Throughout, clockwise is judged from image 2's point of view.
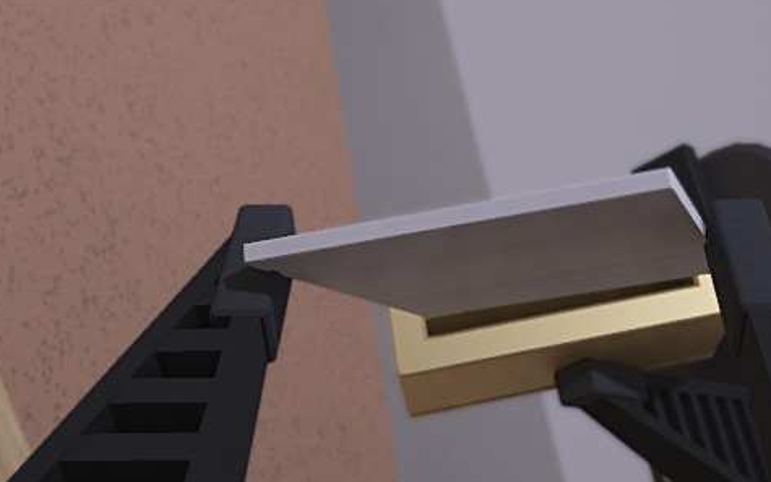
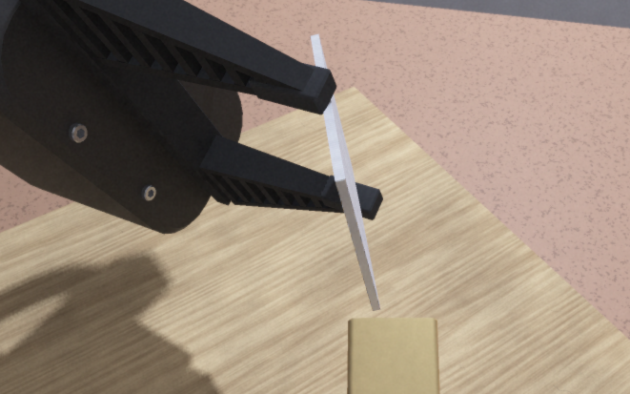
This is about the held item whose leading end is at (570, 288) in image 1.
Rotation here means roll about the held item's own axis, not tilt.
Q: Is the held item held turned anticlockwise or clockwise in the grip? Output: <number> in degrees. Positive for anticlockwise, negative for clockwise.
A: -5.7
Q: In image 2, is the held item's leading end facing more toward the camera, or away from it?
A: toward
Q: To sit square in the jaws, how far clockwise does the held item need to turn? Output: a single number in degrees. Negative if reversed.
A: -5.7
